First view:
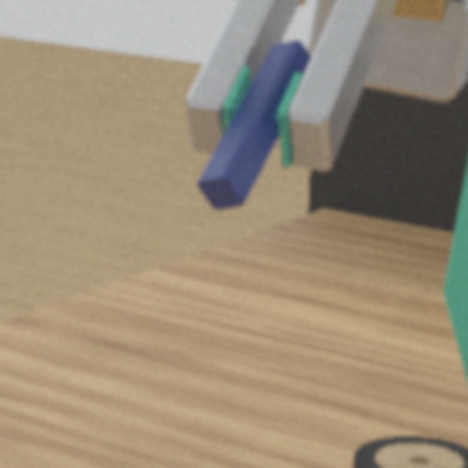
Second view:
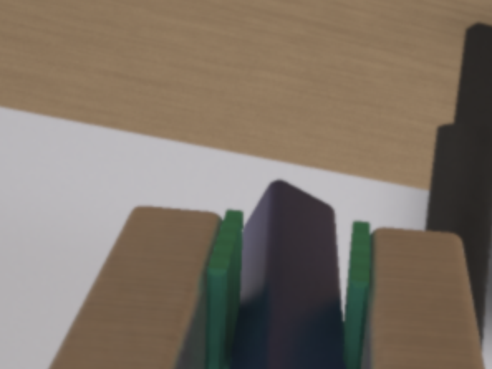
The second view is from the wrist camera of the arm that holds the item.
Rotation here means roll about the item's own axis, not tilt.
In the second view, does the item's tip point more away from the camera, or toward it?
Away
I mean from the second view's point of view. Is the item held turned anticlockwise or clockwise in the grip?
Clockwise
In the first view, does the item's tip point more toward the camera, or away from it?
Toward
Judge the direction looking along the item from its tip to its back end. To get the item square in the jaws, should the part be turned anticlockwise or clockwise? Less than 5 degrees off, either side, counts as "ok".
Clockwise
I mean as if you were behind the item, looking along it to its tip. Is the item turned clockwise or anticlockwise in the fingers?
Clockwise
